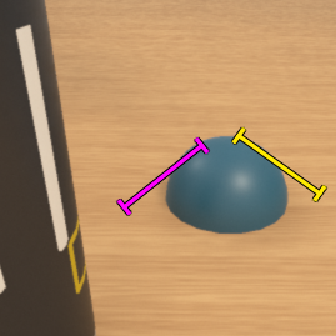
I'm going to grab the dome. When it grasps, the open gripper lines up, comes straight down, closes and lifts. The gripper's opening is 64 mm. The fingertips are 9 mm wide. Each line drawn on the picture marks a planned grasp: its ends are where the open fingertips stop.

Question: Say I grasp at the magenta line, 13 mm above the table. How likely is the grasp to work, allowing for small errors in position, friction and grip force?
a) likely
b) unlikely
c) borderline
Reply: b
